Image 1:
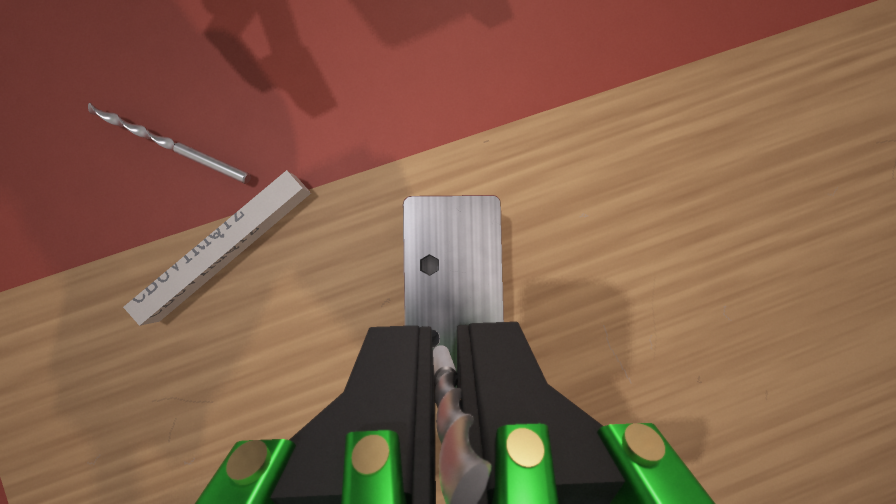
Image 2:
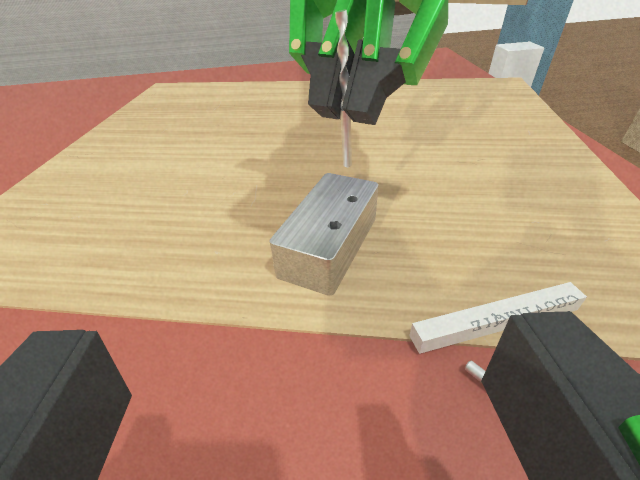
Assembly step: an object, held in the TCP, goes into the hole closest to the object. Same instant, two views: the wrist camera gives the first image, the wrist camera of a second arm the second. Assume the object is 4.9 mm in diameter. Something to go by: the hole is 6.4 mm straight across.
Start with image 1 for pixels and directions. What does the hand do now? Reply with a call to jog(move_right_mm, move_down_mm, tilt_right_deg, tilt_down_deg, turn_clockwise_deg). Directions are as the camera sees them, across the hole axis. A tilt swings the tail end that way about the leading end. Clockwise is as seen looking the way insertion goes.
jog(-3.2, 0.2, -1, 6, 0)

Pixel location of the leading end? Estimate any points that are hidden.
[440, 353]

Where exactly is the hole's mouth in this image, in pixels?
[430, 338]

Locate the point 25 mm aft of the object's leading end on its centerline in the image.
[444, 371]

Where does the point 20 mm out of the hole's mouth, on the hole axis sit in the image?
[430, 353]

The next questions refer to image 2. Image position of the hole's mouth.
[352, 198]

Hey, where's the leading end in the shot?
[347, 165]

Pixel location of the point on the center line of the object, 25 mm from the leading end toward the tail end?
[345, 121]

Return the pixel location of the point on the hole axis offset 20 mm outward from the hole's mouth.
[353, 167]

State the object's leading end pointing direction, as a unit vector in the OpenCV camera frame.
[0.11, 0.68, 0.72]

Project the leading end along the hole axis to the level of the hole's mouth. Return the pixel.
[347, 197]

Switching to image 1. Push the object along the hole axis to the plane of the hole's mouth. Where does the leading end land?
[439, 338]
